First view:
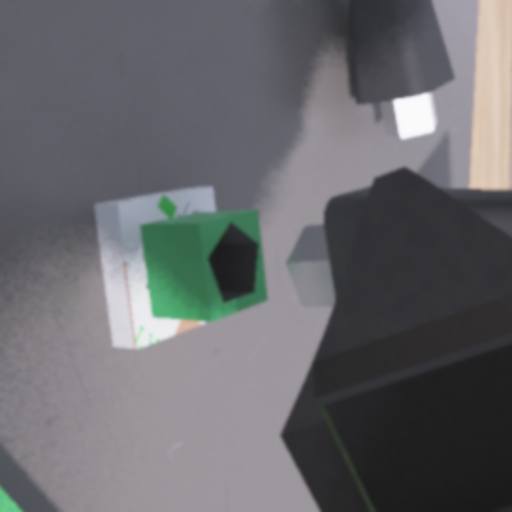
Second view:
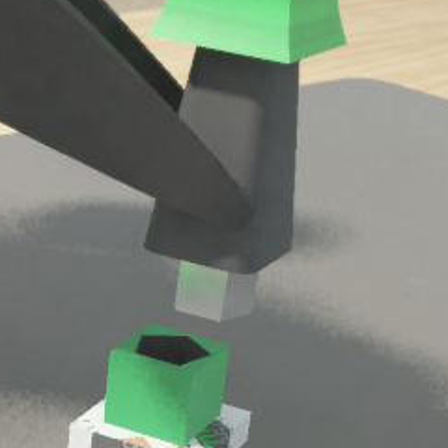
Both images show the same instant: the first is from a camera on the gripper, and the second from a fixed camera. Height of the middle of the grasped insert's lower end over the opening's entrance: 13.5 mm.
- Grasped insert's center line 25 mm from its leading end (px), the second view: (226, 199)
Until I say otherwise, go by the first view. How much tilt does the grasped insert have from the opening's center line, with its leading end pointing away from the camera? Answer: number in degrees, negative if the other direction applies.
1
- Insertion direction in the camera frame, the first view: [-0.81, 0.01, 0.59]
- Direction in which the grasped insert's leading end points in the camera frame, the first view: [-0.80, 0.07, 0.60]
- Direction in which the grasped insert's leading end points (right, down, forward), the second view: [-0.12, 0.92, 0.37]
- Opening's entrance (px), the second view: (170, 348)
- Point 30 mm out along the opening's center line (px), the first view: (350, 265)
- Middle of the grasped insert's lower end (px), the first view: (309, 267)
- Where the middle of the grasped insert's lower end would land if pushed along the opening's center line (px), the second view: (202, 362)
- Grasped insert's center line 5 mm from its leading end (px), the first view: (328, 266)
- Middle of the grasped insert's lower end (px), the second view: (209, 307)
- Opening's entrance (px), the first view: (235, 263)
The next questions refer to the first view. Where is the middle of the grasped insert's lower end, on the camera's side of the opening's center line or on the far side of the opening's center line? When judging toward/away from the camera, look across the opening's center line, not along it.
Far side
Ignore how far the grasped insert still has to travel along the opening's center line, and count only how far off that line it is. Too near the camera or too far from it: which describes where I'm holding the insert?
Too far from it.
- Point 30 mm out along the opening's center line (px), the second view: (185, 225)
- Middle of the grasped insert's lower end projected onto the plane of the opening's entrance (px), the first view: (261, 266)
